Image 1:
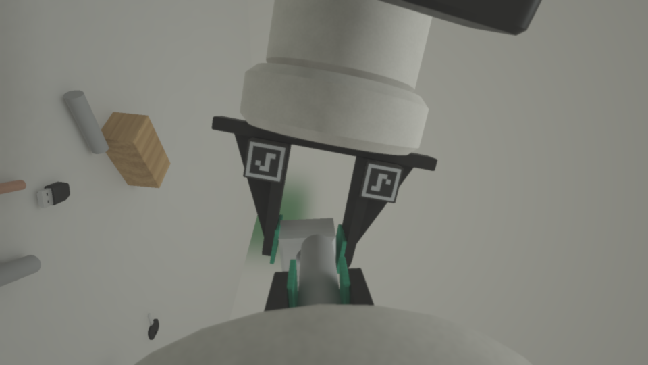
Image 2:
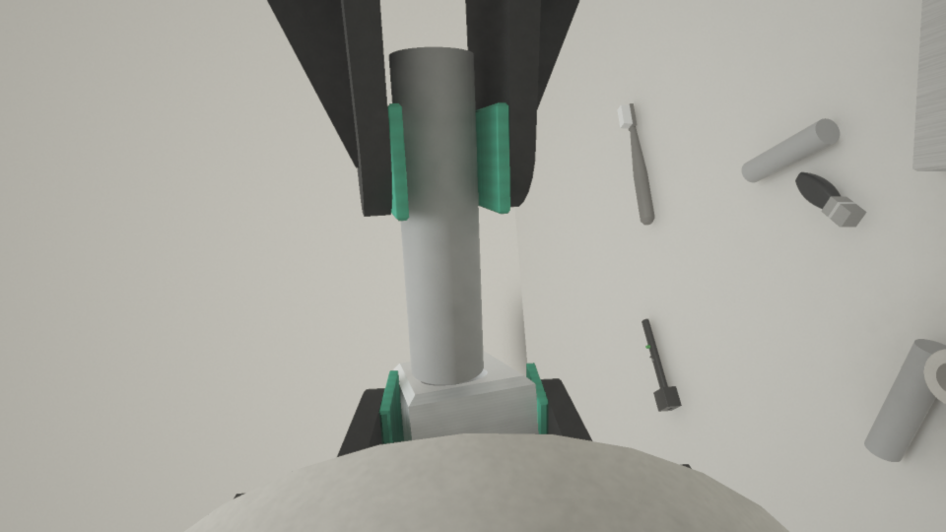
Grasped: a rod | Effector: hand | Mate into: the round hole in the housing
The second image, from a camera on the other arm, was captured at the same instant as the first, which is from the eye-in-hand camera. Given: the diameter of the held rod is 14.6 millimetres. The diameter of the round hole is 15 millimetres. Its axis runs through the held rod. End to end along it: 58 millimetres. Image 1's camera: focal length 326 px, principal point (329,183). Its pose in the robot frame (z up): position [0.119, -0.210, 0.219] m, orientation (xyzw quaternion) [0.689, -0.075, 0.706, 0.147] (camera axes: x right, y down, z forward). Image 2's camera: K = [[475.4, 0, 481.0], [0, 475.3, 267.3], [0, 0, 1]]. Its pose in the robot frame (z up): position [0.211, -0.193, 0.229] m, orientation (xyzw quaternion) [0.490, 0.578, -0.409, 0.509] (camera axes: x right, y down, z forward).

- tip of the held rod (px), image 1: (317,249)
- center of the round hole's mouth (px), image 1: (311,258)
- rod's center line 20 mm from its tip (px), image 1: (318,273)
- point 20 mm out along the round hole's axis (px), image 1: (312,291)
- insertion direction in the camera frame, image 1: [-0.07, -0.48, 0.87]
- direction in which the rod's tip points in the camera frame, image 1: [-0.05, -0.27, 0.96]
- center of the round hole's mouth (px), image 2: (453,375)
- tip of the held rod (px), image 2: (447,367)
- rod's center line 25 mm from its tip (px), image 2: (441,246)
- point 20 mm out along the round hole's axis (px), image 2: (444,286)
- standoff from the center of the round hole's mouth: 4.1 mm
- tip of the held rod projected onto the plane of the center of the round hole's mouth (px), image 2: (449,387)
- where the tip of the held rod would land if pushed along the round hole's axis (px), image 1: (316,243)
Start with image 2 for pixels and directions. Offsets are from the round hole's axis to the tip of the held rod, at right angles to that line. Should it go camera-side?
No.
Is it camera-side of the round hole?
Yes.
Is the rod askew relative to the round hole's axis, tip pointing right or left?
left
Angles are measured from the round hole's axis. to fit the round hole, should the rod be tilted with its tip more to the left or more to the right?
right
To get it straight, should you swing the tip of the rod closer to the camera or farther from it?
closer
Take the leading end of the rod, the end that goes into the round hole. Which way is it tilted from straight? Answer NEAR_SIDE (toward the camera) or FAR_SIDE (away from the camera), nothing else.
FAR_SIDE
